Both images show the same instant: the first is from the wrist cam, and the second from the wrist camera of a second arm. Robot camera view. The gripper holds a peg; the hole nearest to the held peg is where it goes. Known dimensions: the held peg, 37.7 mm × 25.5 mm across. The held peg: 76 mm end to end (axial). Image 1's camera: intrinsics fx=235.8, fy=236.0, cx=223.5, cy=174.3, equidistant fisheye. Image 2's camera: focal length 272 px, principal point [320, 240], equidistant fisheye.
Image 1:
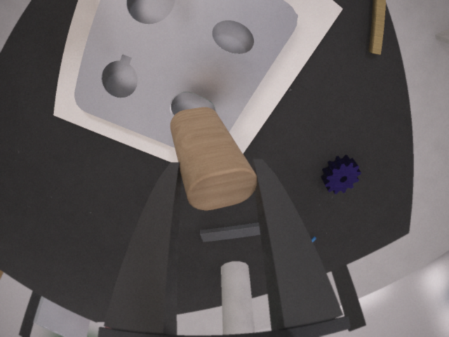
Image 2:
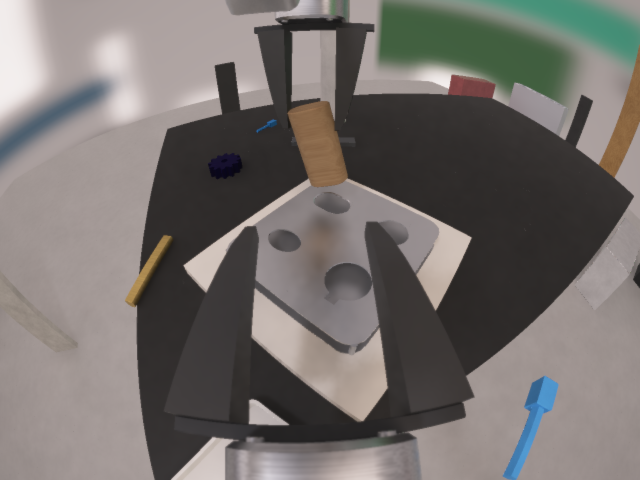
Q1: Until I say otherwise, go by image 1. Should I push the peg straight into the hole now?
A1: Not yet. Tilt the peg's back end 15° left, pivoting on its tip. Twist it 29° clockwise, as seen from its back end. Move the peg 3.0 mm left and 2.8 mm away from the camera. Then guide it straight in.
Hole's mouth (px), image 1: [193, 110]
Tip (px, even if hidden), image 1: [194, 123]
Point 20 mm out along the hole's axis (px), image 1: [191, 120]
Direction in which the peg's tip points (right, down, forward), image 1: [-0.29, -0.63, 0.72]
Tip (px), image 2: [329, 180]
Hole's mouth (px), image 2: [332, 202]
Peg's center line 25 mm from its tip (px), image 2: [322, 157]
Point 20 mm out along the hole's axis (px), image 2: [332, 186]
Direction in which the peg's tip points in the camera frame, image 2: [0.25, 0.73, 0.63]
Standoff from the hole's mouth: 28.7 mm
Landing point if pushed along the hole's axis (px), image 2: [328, 203]
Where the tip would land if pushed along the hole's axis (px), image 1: [197, 108]
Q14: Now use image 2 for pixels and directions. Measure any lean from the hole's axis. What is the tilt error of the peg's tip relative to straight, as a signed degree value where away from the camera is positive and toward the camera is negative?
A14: -4°
